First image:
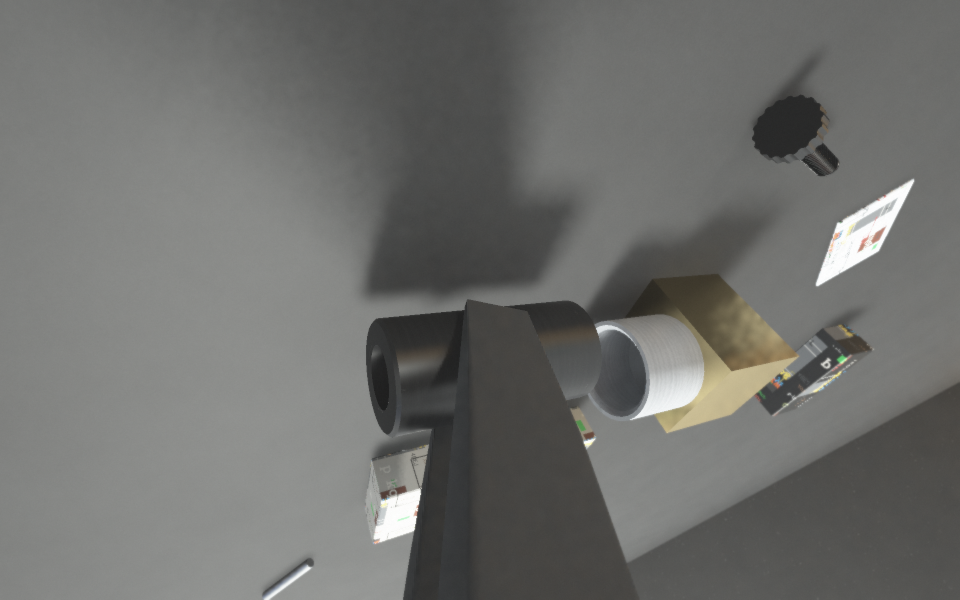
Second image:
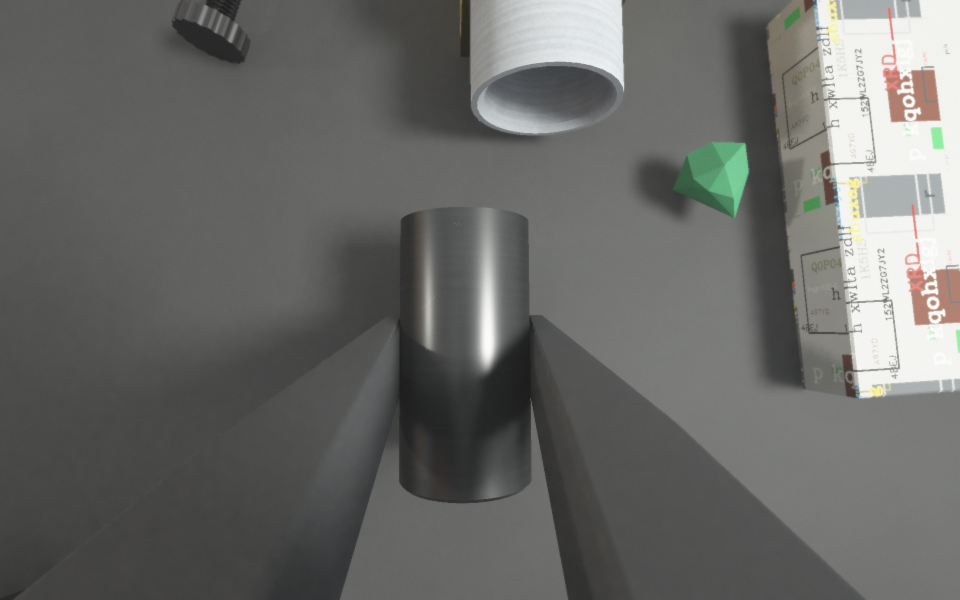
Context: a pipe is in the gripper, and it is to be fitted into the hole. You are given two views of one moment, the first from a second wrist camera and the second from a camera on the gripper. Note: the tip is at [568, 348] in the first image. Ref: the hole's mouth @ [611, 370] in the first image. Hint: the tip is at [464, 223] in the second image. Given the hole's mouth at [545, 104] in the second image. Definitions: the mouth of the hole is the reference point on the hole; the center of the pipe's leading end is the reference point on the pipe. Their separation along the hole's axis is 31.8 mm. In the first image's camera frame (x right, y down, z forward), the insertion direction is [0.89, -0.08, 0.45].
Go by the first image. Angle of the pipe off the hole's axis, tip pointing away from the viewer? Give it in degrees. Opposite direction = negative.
0
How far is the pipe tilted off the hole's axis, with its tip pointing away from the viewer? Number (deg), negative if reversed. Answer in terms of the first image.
0
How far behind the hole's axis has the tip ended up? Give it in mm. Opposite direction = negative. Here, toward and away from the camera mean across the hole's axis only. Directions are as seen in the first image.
-19
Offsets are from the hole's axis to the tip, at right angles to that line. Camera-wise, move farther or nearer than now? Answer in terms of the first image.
Farther
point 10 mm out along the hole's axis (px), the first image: [591, 374]
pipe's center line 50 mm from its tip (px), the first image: [425, 370]
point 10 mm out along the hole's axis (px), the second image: [546, 141]
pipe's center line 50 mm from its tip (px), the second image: [465, 425]
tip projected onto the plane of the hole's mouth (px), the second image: [464, 100]
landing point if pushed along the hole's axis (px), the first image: [639, 337]
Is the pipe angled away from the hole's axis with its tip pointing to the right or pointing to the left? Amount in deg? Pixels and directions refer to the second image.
0 deg
